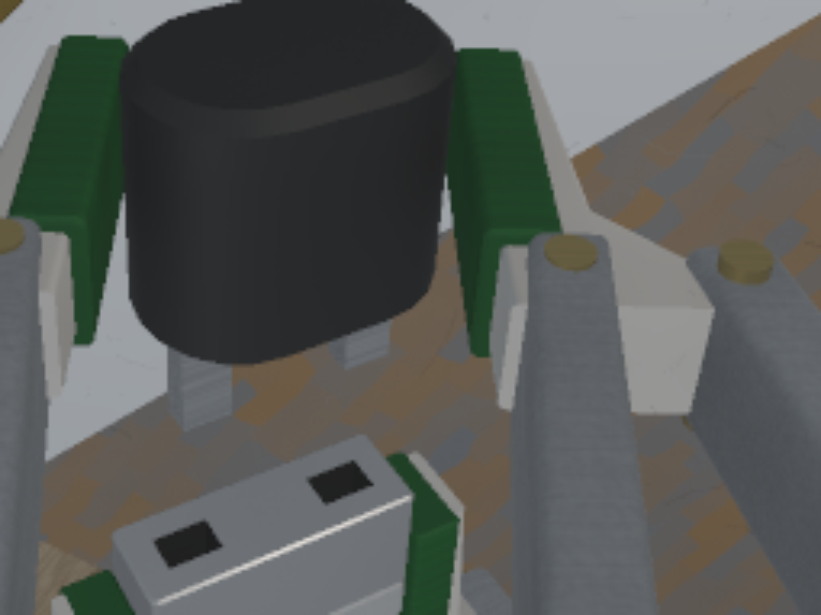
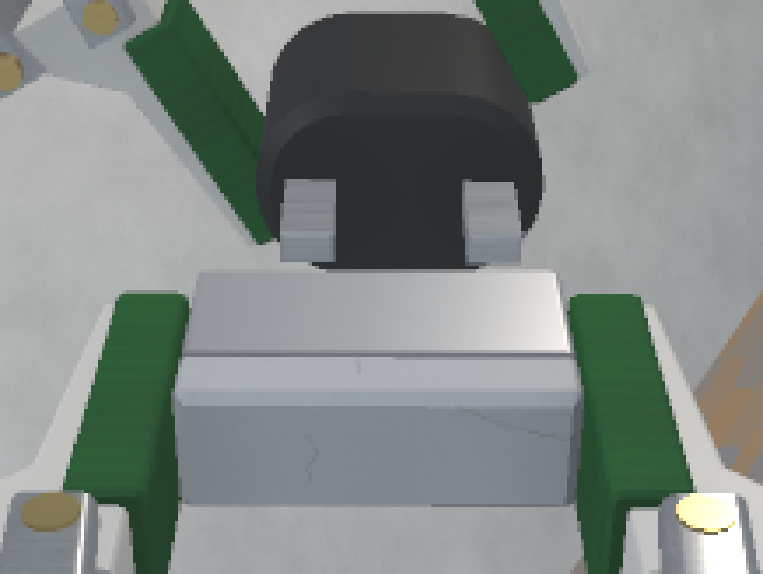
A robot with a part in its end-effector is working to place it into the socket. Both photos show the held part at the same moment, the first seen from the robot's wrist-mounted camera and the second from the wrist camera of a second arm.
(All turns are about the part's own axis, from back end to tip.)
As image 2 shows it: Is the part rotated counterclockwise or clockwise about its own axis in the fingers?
Clockwise

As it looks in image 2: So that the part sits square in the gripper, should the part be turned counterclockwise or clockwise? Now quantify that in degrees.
Counterclockwise, 30°

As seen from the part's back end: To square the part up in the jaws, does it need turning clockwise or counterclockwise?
Clockwise
